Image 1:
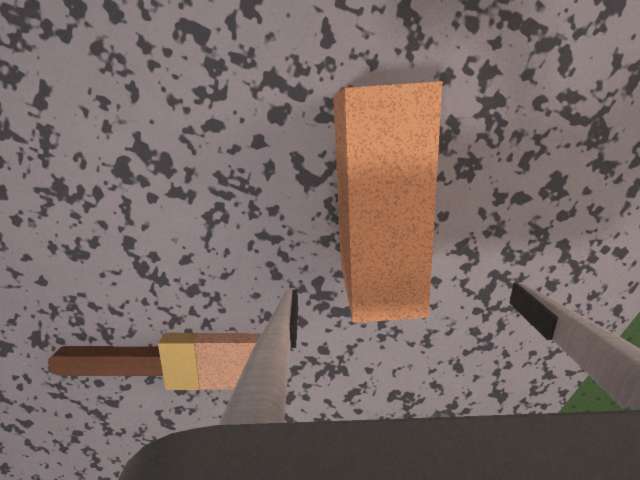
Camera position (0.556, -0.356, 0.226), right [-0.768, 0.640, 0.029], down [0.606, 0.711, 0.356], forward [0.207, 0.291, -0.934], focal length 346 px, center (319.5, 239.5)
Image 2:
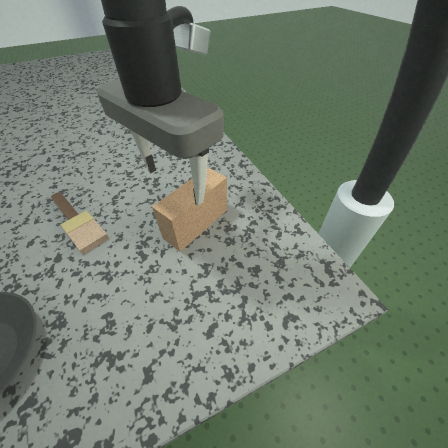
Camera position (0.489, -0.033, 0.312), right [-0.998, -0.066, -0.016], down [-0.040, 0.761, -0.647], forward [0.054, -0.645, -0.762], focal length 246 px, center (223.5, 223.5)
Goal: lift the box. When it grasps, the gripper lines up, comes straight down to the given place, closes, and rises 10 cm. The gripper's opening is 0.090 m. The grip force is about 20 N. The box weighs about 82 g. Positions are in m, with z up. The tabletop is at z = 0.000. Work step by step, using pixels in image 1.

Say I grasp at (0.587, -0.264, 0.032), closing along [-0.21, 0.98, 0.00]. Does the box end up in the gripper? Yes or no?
Open fingertips: (309, 222) and (419, 302)
Their height above the table: 0.032 m
Way in: clear.
The fingers overlap it by 0.041 m from their tips.
They meet a corner or a slope.
That's too steep for friction to hold.
Answer: No
